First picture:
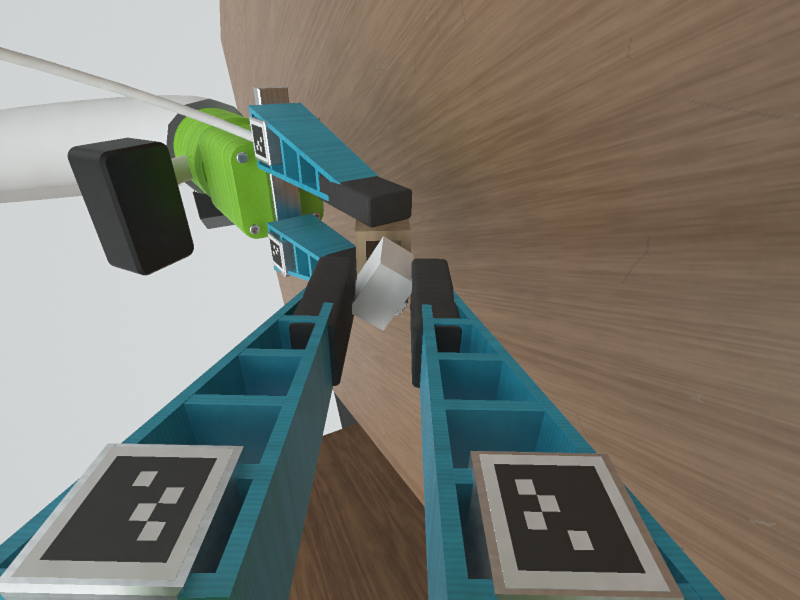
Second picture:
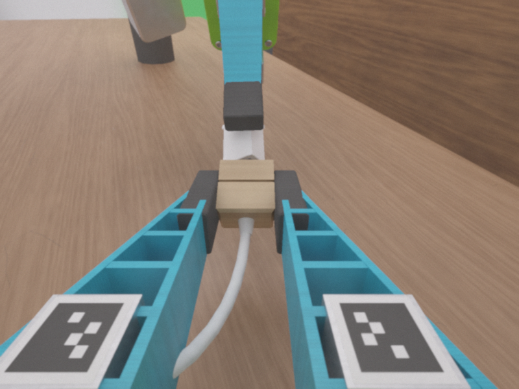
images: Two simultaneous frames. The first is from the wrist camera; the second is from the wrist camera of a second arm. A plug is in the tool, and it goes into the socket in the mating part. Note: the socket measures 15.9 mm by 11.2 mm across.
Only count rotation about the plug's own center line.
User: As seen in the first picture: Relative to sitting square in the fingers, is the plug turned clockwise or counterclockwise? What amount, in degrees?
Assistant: clockwise, 32°
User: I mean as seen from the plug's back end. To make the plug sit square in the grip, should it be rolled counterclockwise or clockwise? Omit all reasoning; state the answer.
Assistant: counterclockwise
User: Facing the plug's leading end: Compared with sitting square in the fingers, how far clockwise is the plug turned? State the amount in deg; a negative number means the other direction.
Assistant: -32
